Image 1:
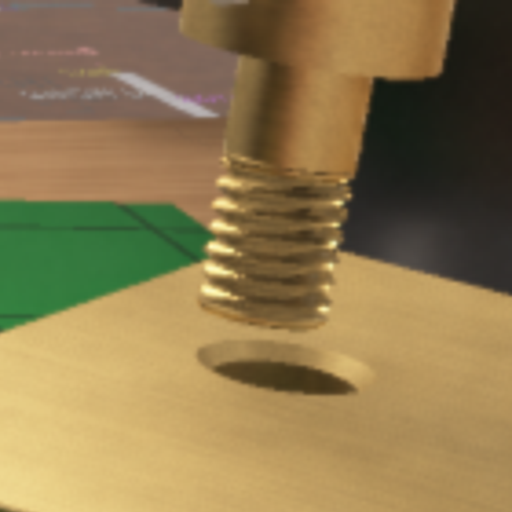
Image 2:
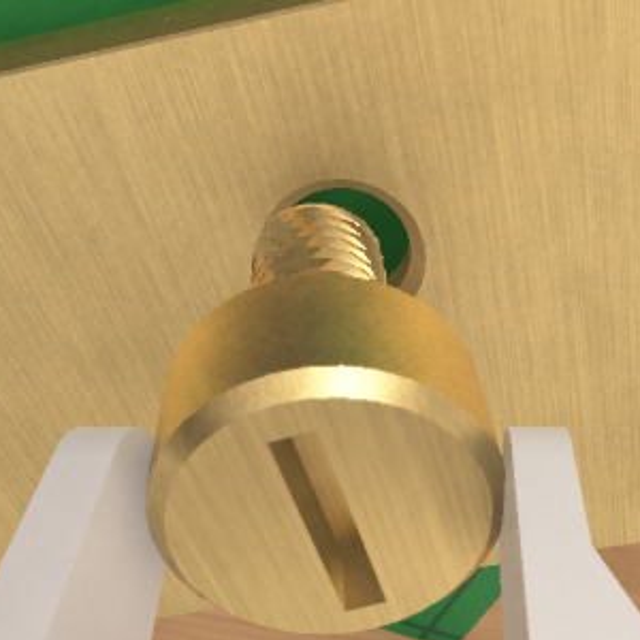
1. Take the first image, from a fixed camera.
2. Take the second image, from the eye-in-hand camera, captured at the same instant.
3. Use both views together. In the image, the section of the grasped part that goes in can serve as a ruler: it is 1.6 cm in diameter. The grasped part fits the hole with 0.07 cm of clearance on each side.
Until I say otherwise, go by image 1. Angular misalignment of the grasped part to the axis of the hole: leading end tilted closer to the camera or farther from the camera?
Closer
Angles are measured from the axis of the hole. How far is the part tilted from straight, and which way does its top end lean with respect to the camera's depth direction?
4 degrees, top end away from the camera
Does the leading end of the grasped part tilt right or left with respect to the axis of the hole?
Left
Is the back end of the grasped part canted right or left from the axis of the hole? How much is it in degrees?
Right, 2°
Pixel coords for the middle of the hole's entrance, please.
[286, 366]
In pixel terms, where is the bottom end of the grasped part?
[260, 314]
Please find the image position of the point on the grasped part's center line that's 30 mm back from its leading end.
[307, 59]
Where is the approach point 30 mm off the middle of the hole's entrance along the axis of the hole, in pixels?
[326, 115]
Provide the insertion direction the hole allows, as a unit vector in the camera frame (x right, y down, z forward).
[-0.11, 0.91, 0.39]
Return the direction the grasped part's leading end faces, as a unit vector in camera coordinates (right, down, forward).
[-0.14, 0.93, 0.33]
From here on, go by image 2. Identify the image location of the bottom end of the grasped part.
[317, 262]
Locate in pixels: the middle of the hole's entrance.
[342, 260]
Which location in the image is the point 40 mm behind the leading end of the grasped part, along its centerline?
[329, 478]
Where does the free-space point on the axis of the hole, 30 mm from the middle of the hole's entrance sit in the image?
[334, 403]
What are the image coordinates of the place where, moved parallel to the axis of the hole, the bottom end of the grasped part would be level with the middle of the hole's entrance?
[319, 239]
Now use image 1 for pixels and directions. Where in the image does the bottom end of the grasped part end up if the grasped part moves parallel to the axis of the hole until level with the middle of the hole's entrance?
[252, 363]
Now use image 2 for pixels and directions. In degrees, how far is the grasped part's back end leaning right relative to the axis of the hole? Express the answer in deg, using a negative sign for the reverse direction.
+4
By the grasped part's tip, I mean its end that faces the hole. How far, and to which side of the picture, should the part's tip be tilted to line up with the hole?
4° to the right
